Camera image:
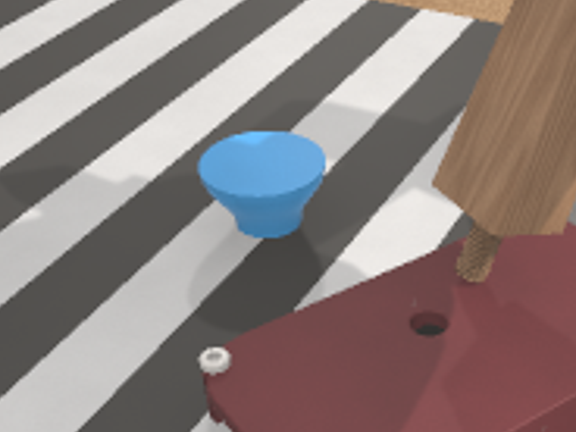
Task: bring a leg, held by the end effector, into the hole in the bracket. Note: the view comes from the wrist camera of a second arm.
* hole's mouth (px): [429, 322]
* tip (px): [469, 274]
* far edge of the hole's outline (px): [429, 310]
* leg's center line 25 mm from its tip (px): [509, 179]
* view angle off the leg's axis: 65.6 deg
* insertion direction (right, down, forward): [-0.01, 0.75, 0.66]
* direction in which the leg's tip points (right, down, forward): [-0.33, 0.81, 0.48]
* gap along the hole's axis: 1.5 mm
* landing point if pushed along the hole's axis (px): [469, 279]

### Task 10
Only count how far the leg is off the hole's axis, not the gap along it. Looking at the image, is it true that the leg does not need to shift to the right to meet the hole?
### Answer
Yes

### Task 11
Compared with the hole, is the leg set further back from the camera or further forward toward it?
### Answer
Further back

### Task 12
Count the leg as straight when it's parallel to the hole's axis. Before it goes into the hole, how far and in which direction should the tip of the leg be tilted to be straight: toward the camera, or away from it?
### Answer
10.9° away from the camera

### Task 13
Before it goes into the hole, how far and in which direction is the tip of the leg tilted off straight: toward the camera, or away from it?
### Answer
10.9° toward the camera

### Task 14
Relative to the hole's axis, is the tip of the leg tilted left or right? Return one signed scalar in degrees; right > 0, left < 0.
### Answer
-18.1
